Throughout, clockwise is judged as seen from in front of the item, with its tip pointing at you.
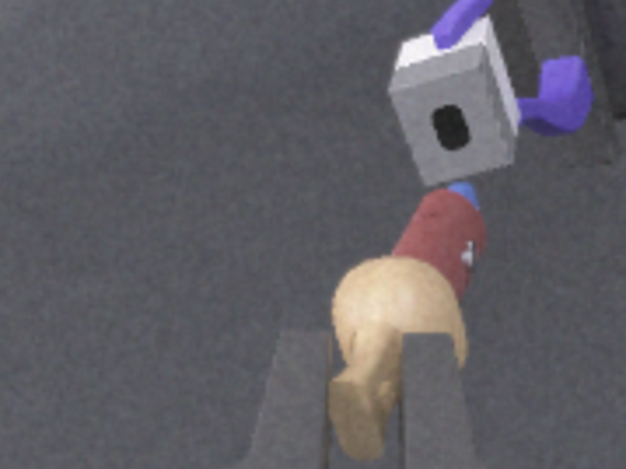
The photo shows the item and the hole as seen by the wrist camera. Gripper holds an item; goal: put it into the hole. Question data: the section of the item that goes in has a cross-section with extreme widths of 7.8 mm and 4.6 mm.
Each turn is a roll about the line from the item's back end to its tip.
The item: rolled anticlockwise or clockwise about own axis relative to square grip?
Clockwise
